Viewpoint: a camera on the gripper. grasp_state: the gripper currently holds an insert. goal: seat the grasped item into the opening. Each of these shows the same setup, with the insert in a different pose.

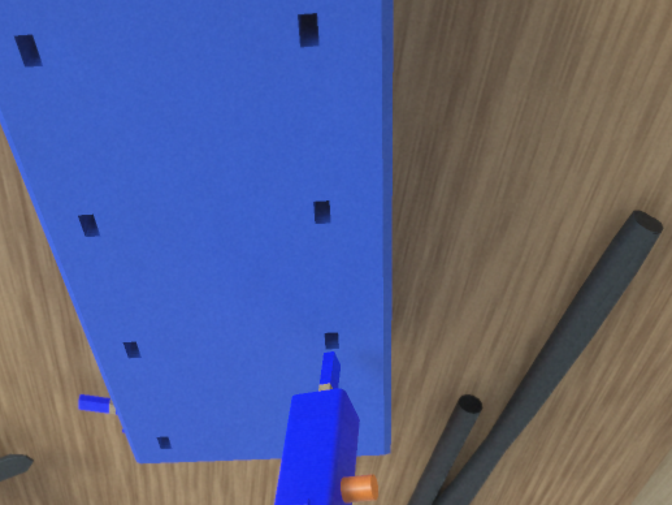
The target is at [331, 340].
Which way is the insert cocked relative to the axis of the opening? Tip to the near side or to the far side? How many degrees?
Near side, 0.2°

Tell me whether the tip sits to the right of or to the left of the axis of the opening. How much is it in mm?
Right, 0.1 mm

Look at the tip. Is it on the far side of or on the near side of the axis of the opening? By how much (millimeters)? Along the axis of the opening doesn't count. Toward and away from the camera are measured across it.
Far side, 0.2 mm

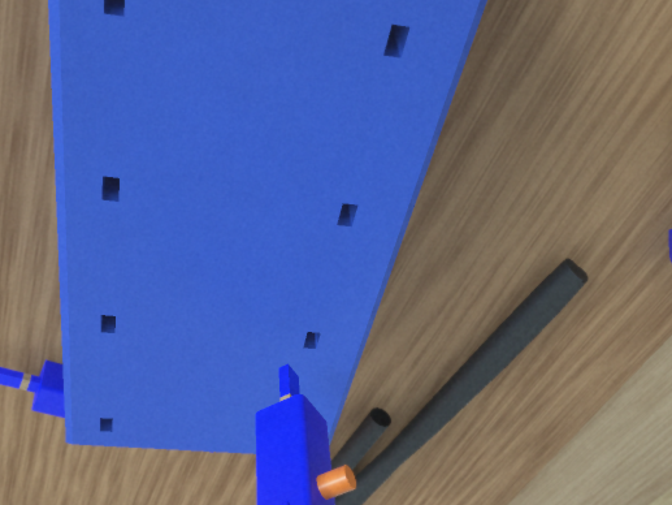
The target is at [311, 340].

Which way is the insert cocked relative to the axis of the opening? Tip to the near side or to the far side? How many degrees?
Far side, 3.9°

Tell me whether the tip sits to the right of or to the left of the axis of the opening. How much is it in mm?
Left, 4.6 mm

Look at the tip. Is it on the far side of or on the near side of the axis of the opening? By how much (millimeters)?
Far side, 1.0 mm

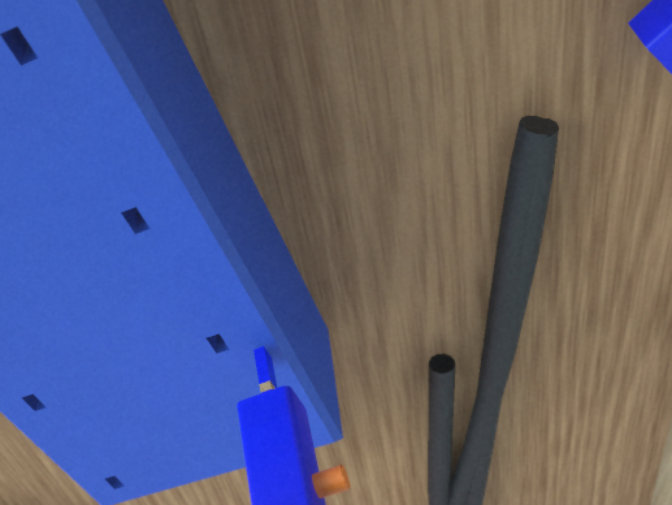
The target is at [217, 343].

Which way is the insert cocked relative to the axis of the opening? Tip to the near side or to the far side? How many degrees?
Near side, 5.2°

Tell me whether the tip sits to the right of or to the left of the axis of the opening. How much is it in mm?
Right, 7.4 mm

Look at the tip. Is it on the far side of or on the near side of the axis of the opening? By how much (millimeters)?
Far side, 2.2 mm

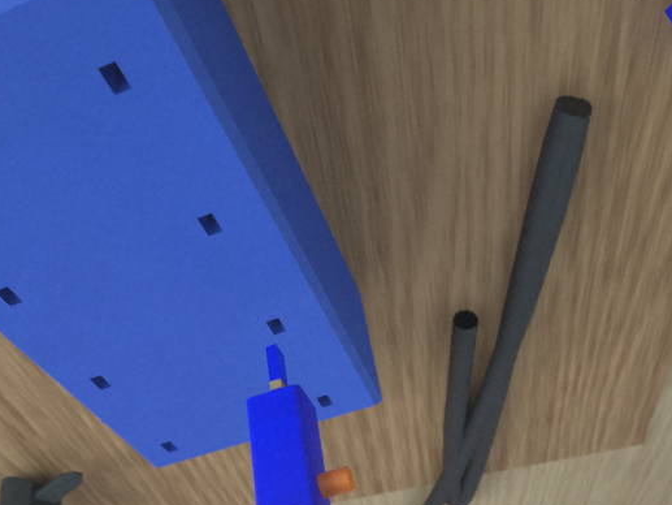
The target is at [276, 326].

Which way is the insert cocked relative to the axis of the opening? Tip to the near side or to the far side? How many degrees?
Far side, 1.0°

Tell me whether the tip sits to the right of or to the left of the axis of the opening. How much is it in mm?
Left, 0.8 mm

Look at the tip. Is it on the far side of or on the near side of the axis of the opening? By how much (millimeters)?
Near side, 3.5 mm

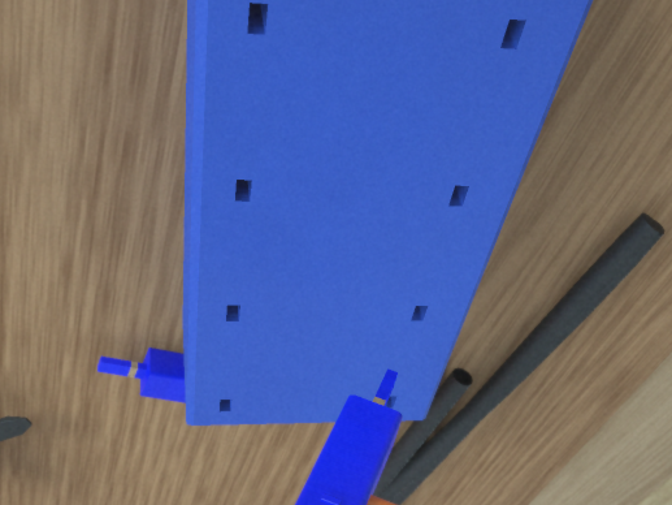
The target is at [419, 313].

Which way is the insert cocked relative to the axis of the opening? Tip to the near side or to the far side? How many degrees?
Far side, 15.4°

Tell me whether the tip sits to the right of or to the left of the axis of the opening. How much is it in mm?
Left, 7.8 mm

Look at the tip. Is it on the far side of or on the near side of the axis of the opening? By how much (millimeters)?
Near side, 6.2 mm

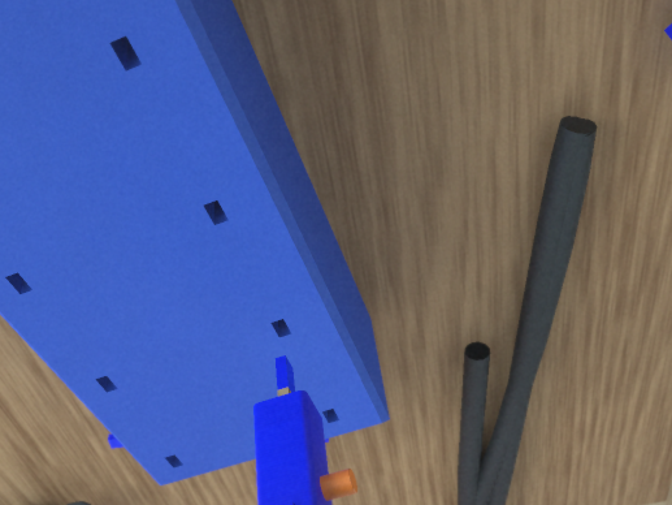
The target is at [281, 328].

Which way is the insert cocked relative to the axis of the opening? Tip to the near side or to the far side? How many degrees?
0.0°

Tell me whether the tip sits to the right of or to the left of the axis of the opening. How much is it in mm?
0.0 mm

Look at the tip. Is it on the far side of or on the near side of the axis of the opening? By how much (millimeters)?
0.0 mm

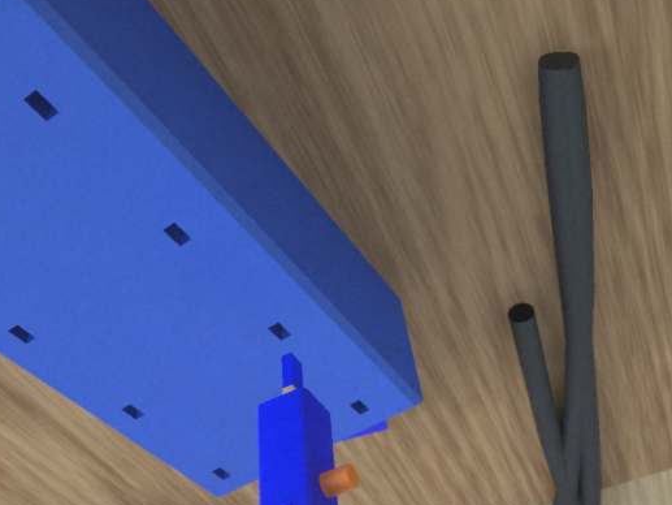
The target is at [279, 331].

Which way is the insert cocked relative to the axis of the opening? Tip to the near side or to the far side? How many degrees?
Near side, 0.9°

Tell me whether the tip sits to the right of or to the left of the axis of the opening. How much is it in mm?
Right, 1.7 mm

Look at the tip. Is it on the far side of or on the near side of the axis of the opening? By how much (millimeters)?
Near side, 1.0 mm

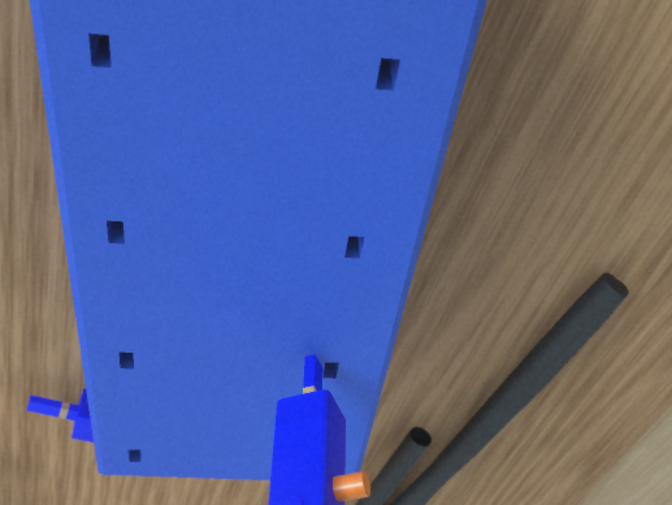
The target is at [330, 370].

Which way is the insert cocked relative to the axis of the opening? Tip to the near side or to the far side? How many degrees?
Far side, 0.6°

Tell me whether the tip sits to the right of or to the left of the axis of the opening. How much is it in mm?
Left, 2.8 mm

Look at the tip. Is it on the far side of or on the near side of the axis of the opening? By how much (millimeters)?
Near side, 3.5 mm
